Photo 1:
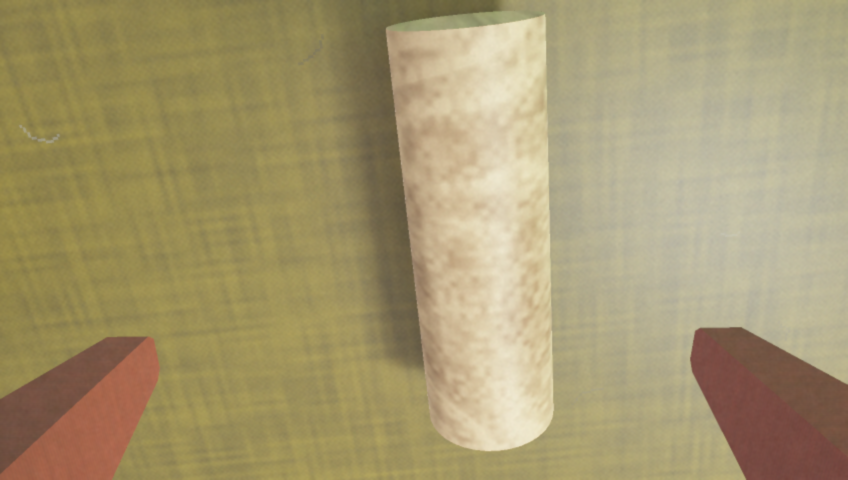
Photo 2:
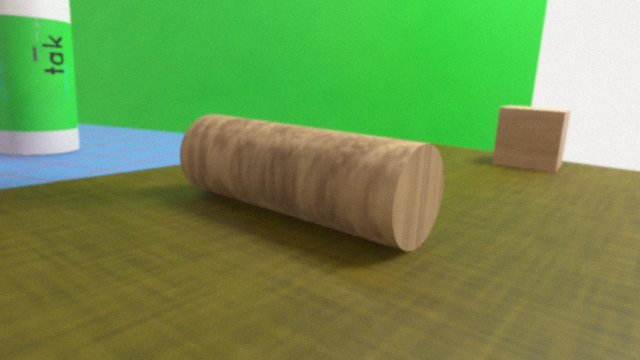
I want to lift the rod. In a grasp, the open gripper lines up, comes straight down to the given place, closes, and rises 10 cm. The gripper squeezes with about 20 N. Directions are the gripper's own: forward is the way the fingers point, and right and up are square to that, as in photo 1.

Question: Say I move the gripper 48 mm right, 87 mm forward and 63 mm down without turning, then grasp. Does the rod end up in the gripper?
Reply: No.

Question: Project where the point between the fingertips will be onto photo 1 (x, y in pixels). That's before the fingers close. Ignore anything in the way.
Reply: (577, 365)
